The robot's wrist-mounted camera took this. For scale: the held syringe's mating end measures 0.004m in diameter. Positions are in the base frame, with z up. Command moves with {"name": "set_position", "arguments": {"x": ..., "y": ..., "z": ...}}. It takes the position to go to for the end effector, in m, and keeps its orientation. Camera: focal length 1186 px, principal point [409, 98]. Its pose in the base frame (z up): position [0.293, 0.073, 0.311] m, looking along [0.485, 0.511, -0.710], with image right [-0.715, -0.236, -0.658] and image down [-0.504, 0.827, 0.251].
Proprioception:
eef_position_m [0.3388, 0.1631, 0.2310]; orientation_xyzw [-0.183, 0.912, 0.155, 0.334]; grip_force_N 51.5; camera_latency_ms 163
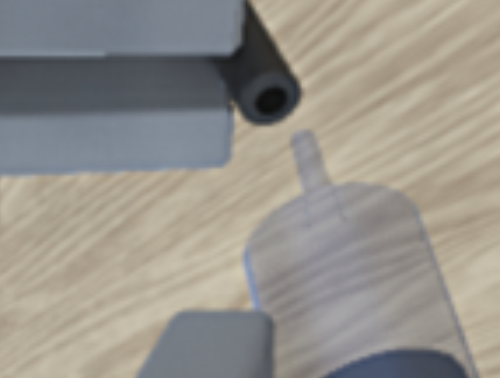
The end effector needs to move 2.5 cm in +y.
{"name": "set_position", "arguments": {"x": 0.3388, "y": 0.1881, "z": 0.2310}}

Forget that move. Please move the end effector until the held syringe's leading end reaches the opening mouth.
{"name": "set_position", "arguments": {"x": 0.3497, "y": 0.1657, "z": 0.2259}}
